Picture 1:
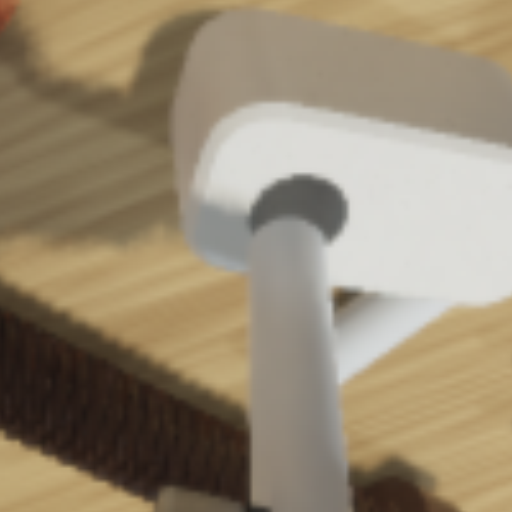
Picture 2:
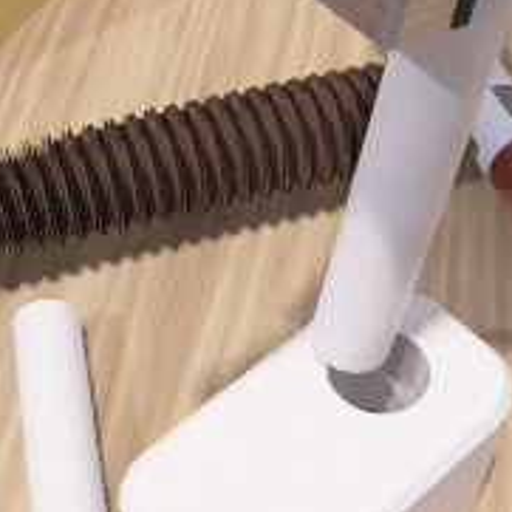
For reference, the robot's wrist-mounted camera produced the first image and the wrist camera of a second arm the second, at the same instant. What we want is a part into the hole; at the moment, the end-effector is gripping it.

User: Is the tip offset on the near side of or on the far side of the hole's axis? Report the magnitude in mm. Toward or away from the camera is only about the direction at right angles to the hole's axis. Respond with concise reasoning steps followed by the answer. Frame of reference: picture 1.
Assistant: Picture 1: tip at (287, 250), hole at (298, 216)
Picture 2: tip at (350, 340), hole at (378, 369)
Let g be the gap along the axis, d the offset away from picture 1's camera, and s the offset to the right in picture 1
s ≈ -2.7 mm
In picture 1 it looks 4.4 mm out along the axis: 0.6 g + 0.8 d + 0.01 s = 4.4
In picture 2 it looks -4.5 mm across the axis (right is positive): -0.99 d - 0.11 s = -4.5
Solving: g = 0.9 mm, d = 4.8 mm
So: 4.8 mm to the far side

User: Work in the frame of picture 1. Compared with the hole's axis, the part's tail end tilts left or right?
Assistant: Left

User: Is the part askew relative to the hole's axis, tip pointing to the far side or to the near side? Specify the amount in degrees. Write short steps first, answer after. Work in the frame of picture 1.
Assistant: If it were straight, the part would be seen about 39° from end-on
It's seen about 33° from end-on
Its tail end leans 39 - 33 = 6° to the near side, so its tip points to the far side
So: 6 degrees to the far side

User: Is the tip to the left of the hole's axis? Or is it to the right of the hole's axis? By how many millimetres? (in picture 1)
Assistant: 2.7 mm left

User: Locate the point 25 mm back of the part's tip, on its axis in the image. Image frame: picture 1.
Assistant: (292, 361)

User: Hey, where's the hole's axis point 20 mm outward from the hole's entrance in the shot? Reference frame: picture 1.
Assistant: (321, 308)

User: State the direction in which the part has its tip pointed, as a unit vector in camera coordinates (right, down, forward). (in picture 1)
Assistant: [-0.12, -0.63, 0.77]

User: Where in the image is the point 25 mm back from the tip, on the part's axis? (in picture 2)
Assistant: (393, 208)

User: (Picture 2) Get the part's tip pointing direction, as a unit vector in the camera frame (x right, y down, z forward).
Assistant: [-0.09, 0.51, 0.86]

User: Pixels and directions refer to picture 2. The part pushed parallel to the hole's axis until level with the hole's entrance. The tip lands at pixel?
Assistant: (349, 344)

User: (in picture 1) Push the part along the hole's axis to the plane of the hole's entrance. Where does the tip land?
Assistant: (286, 246)
